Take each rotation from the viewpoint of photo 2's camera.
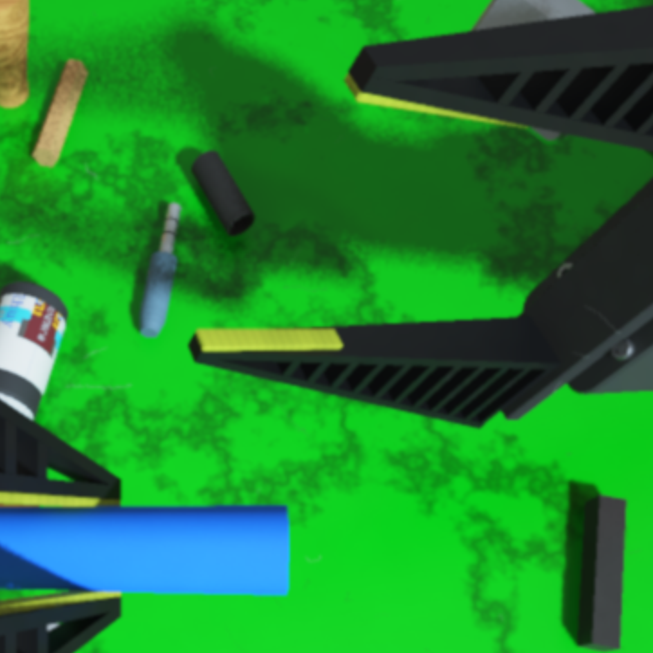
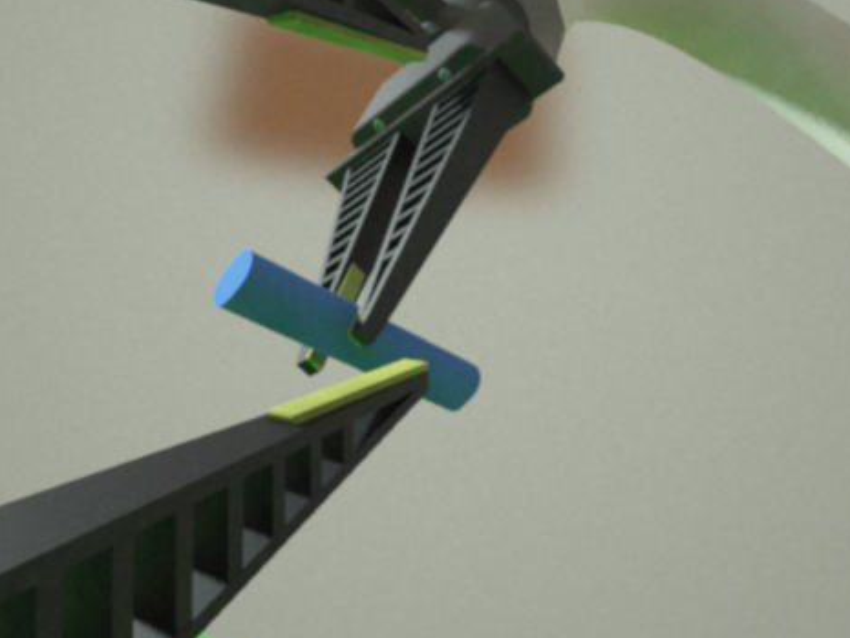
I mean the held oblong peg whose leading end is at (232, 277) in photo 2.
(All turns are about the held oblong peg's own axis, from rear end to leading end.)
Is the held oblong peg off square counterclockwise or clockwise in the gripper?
Counterclockwise
